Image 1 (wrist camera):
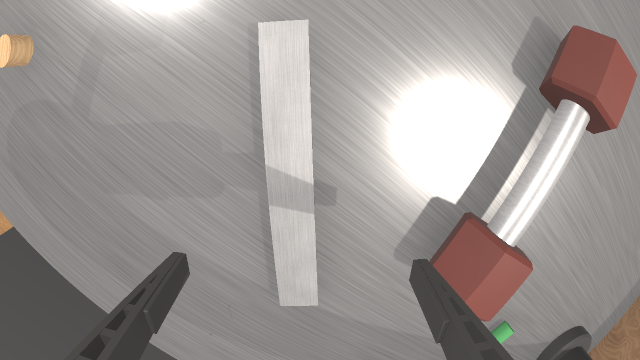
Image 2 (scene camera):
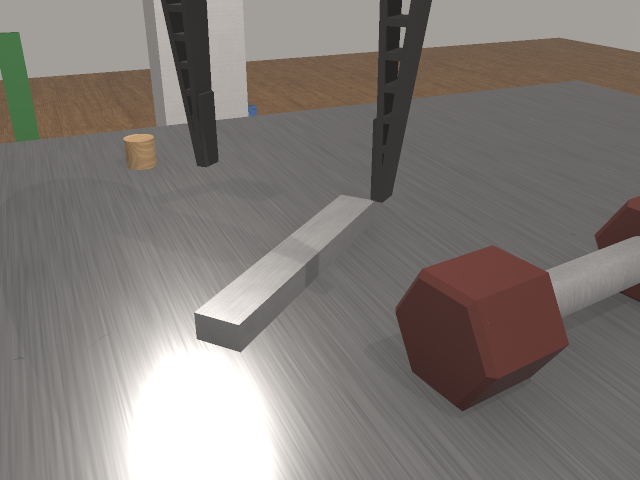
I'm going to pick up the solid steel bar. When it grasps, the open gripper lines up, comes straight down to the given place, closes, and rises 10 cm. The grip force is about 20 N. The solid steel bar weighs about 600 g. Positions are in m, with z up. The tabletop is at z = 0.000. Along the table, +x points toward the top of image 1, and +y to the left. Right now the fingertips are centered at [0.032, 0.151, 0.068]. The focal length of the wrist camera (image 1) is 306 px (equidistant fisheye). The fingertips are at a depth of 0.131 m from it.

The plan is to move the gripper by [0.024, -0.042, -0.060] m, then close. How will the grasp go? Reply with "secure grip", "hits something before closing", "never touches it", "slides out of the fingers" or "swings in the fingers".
hits something before closing

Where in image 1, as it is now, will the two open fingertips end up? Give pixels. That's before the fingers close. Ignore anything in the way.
[286, 174] and [450, 178]

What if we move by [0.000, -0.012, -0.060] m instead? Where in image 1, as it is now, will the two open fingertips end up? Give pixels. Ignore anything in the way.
[240, 212] and [403, 215]

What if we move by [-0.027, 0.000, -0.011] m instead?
[205, 293] and [397, 299]

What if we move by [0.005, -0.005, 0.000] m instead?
[196, 255] and [423, 260]

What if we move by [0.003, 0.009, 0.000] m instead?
[170, 257] and [392, 266]
